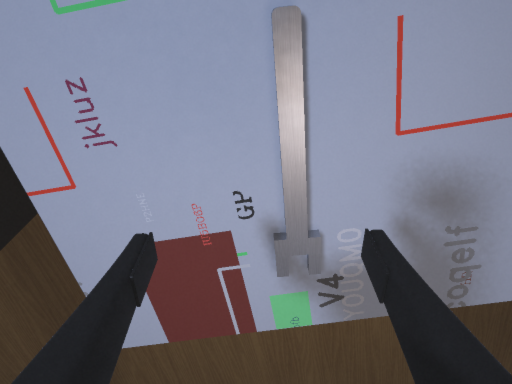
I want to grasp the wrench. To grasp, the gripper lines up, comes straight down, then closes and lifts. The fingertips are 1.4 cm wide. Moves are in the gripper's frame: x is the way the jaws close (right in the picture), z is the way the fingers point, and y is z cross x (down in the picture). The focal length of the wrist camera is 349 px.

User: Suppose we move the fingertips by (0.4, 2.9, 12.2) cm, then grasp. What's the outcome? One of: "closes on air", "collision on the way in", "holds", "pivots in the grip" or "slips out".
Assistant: holds

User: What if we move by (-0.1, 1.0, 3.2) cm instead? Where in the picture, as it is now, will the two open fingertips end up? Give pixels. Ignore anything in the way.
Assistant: (172, 222) and (340, 219)

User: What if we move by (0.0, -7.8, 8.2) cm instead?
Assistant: (171, 19) and (338, 16)

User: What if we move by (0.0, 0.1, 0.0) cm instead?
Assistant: (155, 247) and (362, 244)

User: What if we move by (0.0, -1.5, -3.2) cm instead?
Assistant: (121, 272) and (398, 267)
